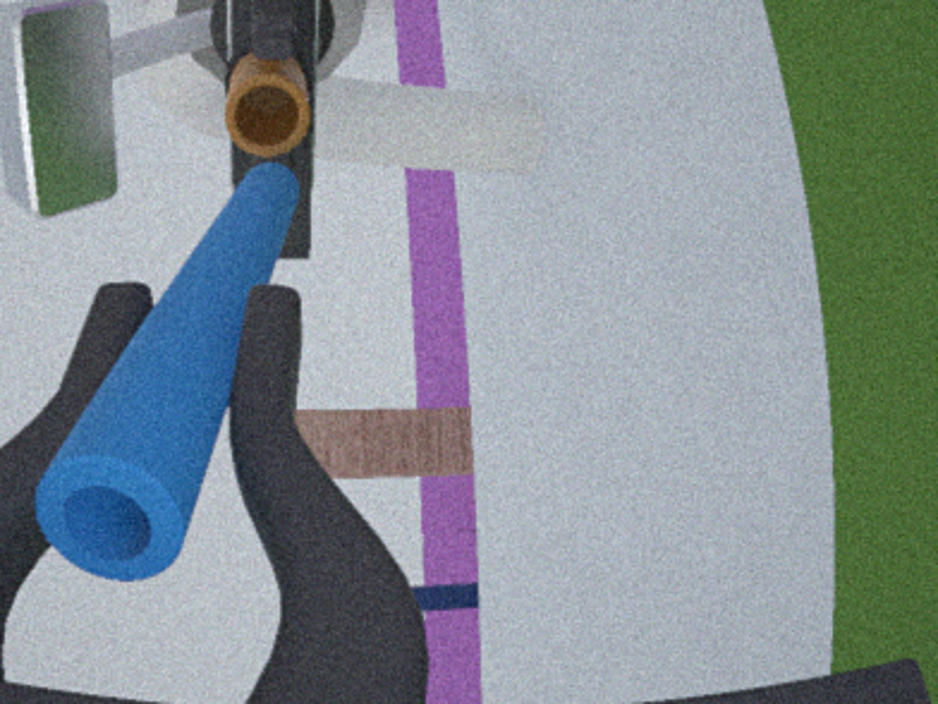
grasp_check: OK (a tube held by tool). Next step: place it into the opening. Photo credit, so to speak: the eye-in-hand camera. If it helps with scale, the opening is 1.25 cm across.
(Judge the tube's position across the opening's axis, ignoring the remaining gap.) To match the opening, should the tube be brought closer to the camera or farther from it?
Closer
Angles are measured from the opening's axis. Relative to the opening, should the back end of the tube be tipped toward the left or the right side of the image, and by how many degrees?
Toward the right side, 7 degrees
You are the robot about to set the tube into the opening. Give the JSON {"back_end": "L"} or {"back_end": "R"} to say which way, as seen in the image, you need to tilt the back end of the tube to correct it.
{"back_end": "R"}
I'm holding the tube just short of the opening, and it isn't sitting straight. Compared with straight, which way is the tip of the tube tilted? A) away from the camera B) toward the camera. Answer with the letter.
A
